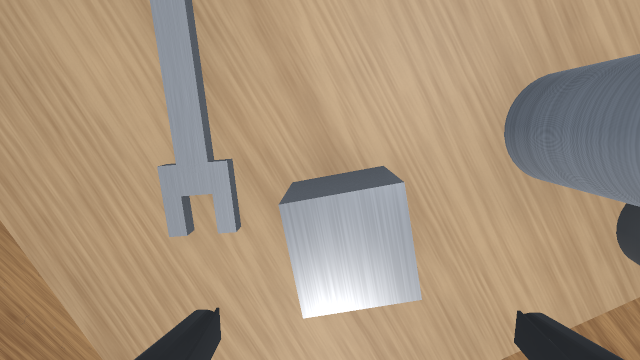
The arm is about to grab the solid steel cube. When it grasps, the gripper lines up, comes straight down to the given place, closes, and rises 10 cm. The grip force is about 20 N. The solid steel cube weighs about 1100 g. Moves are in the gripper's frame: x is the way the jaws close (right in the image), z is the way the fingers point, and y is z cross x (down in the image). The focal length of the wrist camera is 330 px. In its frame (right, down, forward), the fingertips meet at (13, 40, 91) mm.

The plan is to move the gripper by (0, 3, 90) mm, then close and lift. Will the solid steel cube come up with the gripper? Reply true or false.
true
